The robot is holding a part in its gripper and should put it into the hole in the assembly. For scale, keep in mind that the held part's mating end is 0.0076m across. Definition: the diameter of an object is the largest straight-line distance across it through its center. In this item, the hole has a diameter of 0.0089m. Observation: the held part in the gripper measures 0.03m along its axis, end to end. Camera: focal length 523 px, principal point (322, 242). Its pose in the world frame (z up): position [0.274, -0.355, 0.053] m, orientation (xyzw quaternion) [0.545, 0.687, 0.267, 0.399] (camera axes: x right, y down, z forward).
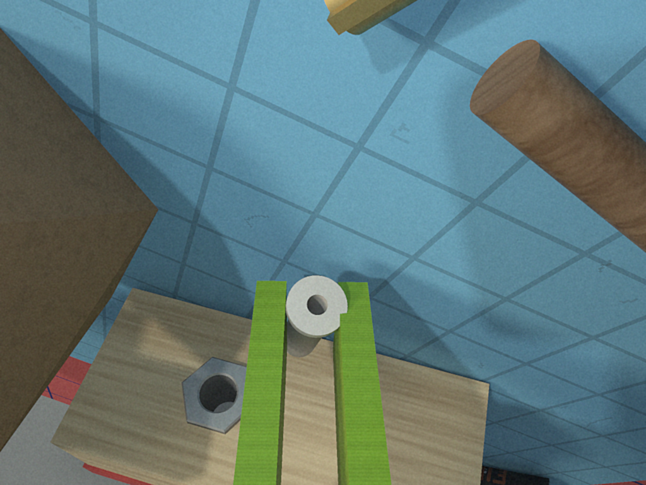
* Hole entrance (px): (217, 392)
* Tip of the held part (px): (299, 339)
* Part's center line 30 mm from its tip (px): (316, 305)
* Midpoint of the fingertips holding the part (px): (311, 311)
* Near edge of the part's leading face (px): (302, 357)
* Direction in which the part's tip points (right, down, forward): [-0.14, 0.37, 0.92]
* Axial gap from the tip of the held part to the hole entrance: 15.1 mm
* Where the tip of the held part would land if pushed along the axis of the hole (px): (298, 364)
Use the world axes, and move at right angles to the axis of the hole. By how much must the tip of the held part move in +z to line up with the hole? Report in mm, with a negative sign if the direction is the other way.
11.9
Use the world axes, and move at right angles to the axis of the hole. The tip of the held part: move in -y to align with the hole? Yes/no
Yes
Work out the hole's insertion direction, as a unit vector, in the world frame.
[1.00, 0.04, 0.00]
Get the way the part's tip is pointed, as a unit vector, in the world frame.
[0.98, -0.10, -0.17]
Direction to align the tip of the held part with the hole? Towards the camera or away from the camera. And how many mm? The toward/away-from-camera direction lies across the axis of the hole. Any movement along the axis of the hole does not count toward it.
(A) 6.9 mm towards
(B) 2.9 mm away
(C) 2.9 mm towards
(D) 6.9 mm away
C
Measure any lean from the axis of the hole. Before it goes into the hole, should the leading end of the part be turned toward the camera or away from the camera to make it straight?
toward
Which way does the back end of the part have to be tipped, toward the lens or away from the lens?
Away from the lens
